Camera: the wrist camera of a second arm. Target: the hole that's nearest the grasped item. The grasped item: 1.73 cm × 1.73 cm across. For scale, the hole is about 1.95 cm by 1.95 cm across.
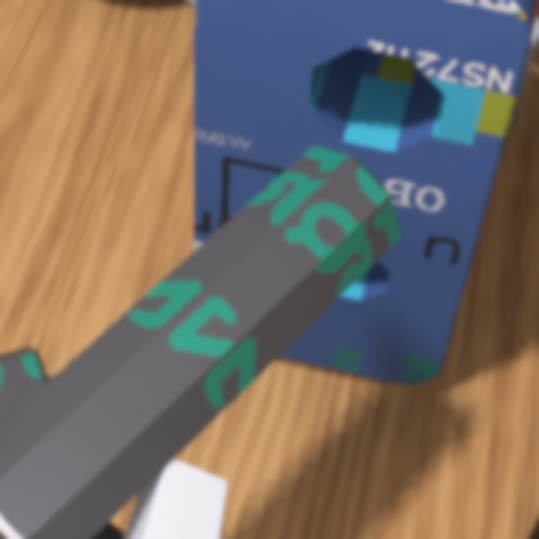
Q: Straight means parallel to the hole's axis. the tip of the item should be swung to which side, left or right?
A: left

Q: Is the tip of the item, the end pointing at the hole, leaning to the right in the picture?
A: Yes

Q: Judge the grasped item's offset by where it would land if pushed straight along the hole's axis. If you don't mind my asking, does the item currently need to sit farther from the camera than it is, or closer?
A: closer

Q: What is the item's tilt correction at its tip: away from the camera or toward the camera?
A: The tip needs 6° away from the camera.

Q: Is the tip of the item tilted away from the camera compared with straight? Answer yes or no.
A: no
